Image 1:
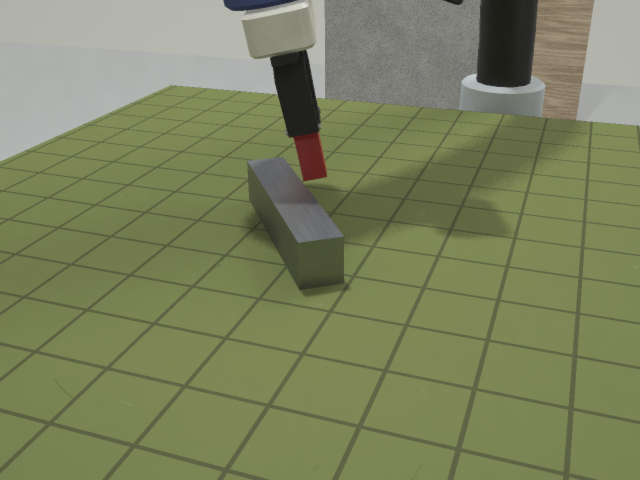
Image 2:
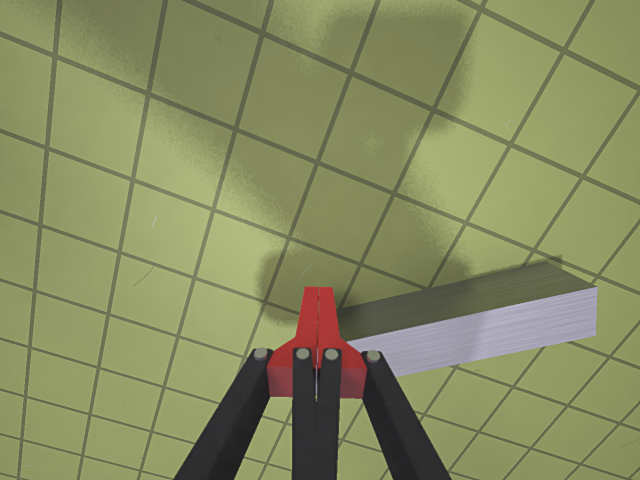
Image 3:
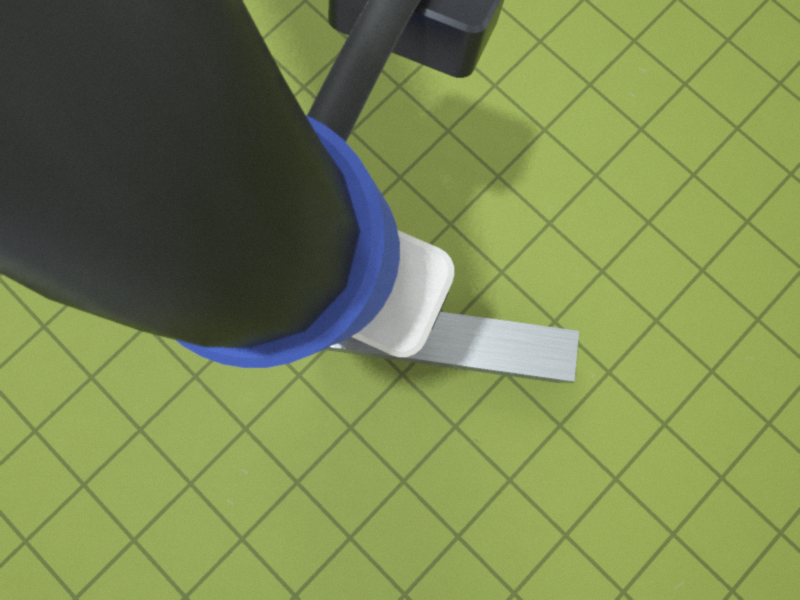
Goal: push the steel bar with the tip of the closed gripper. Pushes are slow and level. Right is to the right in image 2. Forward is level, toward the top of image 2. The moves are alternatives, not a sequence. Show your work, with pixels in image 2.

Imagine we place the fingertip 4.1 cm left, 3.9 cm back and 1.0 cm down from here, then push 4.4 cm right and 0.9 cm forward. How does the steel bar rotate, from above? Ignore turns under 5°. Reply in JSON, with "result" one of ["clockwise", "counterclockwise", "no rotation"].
Center of mass: (431, 326)
Path: (248, 350) to (322, 337)
The line of the push goes through the center of mass.
That leaves almost no lever to turn it.
Answer: {"result": "no rotation"}

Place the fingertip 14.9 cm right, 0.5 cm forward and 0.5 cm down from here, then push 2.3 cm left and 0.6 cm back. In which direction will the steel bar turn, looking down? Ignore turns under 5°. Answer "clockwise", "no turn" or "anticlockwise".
Center of mass: (431, 326)
Path: (606, 287) to (560, 297)
The line of the push goes through the center of mass.
That leaves almost no lever to turn it.
Answer: no turn
